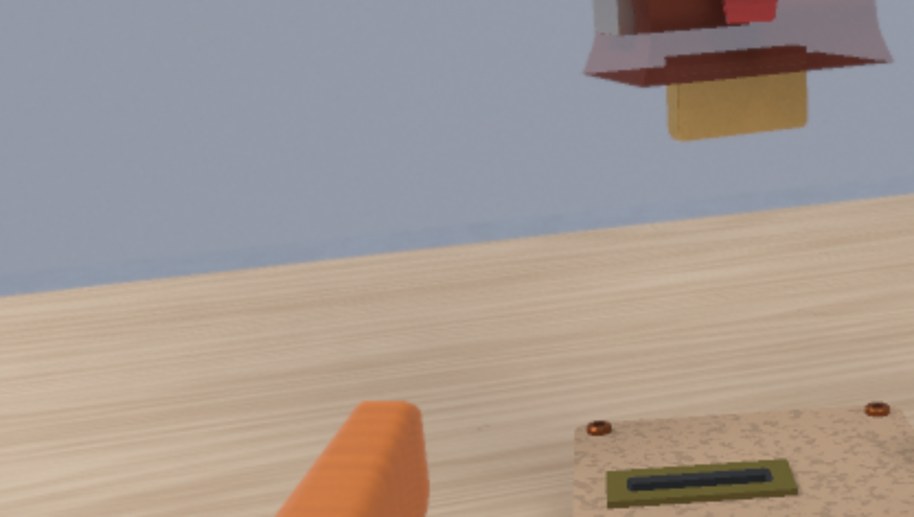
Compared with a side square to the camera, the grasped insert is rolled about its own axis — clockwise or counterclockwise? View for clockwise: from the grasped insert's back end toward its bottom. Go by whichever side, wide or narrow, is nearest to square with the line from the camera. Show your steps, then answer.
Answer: Across its bottom, its midline runs from x=677, y=140 to x=798, y=125
Square to the camera, that would run from x=670, y=135 to x=807, y=129
So it's rolled about 27° counterclockwise
=> Counterclockwise
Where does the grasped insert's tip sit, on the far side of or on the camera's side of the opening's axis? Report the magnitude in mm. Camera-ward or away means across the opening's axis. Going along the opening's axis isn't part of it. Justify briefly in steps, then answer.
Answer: Bottom at x=739, y=132, opening at x=699, y=479
Gap along the axis ≈ 67.9 mm
Pushed straight in, it lands at x=750, y=475
Its miss has a component of 2.5 px away from the camera
Scale that way ≈ 1.99 px/mm
Offset = 2.5 / 1.99 = 1.3 mm
=> Far side, 1.3 mm
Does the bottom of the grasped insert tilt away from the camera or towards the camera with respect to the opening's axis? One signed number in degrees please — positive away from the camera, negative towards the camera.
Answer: 0
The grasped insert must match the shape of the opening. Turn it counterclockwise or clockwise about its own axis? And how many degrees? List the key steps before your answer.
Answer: Across its bottom, its midline runs from x=677, y=140 to x=798, y=125
Matched to the opening, that would run from x=670, y=136 to x=806, y=128
So it's rolled about 21° counterclockwise
=> Clockwise, 21°
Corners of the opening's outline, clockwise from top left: x=631, y=479, x=765, y=469, x=768, y=480, x=632, y=489
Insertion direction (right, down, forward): [0.05, 0.96, 0.29]
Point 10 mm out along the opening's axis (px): x=697, y=432
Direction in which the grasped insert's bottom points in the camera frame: [0.05, 0.96, 0.29]
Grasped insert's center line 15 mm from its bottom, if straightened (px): x=736, y=49
